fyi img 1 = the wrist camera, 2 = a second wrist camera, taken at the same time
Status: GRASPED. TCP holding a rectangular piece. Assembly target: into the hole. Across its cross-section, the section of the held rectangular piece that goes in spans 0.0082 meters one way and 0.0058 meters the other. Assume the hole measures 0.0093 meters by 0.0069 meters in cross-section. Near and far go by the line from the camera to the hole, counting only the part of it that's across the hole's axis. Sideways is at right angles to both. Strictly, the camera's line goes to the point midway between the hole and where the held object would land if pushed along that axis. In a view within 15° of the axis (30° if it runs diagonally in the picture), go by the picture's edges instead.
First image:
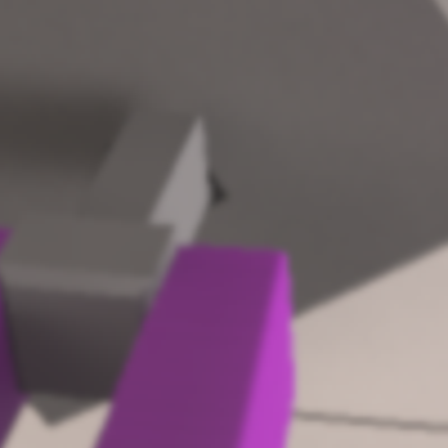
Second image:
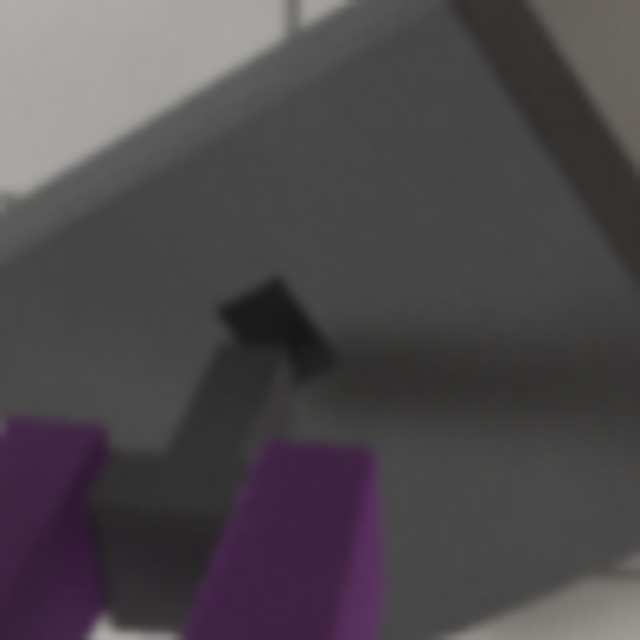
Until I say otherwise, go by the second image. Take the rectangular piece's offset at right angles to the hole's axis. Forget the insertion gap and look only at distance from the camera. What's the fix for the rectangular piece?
Move it toward the camera.
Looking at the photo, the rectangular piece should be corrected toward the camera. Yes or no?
Yes
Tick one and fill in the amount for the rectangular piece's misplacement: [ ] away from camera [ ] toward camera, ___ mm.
Away from camera, 3.6 mm
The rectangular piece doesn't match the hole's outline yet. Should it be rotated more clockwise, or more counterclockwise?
It should be rotated more counterclockwise.
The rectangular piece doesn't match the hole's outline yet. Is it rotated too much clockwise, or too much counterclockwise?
It's rotated too much clockwise.
